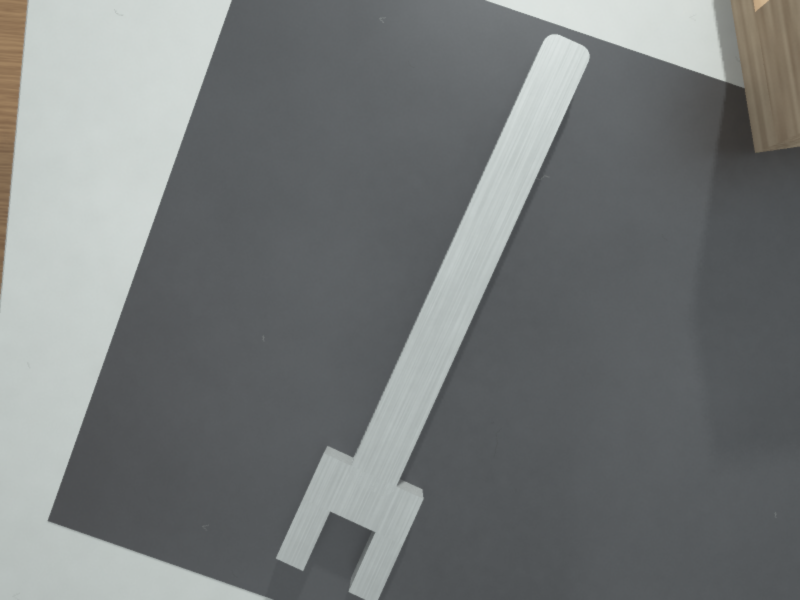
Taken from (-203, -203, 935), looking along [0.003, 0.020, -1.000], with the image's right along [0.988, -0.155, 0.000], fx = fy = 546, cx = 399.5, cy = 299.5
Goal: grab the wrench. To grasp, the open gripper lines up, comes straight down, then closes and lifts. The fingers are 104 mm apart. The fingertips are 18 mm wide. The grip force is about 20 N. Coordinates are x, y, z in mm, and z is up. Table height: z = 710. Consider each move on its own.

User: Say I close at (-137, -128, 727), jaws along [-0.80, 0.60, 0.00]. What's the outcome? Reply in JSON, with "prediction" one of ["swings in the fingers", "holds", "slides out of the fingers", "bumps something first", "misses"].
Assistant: {"prediction": "misses"}

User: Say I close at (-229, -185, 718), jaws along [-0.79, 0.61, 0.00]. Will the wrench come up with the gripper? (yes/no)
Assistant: no

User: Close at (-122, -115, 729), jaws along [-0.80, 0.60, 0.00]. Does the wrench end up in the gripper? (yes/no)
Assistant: no

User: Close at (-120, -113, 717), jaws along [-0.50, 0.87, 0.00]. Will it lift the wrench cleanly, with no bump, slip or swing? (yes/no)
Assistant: no

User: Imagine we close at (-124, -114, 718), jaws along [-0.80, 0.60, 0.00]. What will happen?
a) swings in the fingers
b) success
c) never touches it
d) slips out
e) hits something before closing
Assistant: a

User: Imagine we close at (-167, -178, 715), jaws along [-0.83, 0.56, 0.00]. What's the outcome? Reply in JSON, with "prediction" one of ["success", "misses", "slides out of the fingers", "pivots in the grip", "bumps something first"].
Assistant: {"prediction": "success"}

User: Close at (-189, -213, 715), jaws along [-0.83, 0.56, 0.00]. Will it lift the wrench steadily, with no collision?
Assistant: Yes

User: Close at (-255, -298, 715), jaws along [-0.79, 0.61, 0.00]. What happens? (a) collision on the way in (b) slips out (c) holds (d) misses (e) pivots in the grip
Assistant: e
